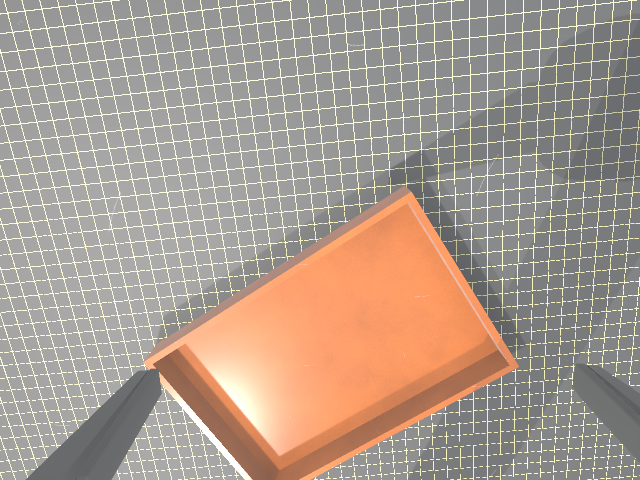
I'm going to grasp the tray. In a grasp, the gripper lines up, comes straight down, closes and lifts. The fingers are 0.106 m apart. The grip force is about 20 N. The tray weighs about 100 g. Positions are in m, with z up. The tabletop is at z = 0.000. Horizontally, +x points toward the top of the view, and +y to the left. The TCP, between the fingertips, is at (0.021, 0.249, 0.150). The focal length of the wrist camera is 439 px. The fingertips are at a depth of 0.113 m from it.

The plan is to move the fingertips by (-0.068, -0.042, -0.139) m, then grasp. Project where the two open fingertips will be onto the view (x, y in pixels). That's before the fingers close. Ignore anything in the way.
(322, 346) and (497, 344)

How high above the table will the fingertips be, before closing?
0.011 m

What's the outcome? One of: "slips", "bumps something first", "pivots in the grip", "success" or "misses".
bumps something first

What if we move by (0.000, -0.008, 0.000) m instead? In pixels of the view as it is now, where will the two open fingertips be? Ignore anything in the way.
(190, 380) and (602, 375)
